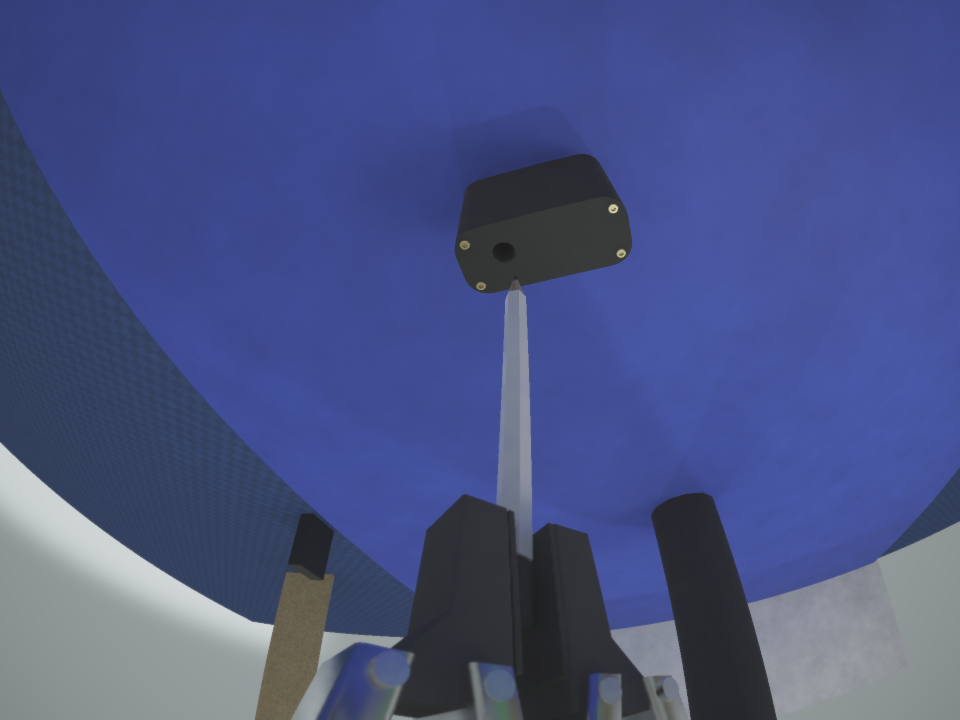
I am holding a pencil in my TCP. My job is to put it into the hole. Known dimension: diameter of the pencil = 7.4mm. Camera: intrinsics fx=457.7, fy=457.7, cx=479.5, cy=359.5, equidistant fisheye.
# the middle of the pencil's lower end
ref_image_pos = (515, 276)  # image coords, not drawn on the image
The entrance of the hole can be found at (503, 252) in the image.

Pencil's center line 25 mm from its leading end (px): (515, 309)
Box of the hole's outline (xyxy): [492, 243, 514, 262]
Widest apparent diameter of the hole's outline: 22 px
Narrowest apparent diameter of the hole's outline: 19 px
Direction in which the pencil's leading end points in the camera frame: [0.06, -0.59, 0.81]
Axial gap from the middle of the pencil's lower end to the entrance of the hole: 12.1 mm
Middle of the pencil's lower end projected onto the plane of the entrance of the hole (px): (514, 260)
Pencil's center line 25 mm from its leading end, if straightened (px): (517, 316)
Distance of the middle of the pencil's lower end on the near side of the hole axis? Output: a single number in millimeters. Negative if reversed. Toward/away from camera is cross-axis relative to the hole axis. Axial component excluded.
-3.8
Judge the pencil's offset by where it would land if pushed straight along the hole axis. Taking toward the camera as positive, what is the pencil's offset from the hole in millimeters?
-3.8 mm
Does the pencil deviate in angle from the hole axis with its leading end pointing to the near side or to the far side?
Far side
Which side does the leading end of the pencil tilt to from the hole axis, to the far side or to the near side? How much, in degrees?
Far side, 7°
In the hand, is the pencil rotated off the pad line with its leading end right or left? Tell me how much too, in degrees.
Right, 4°
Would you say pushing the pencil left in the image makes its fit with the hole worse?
No
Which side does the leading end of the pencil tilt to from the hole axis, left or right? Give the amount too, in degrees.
Right, 1°
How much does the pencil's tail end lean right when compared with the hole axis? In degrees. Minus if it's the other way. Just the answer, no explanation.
-1
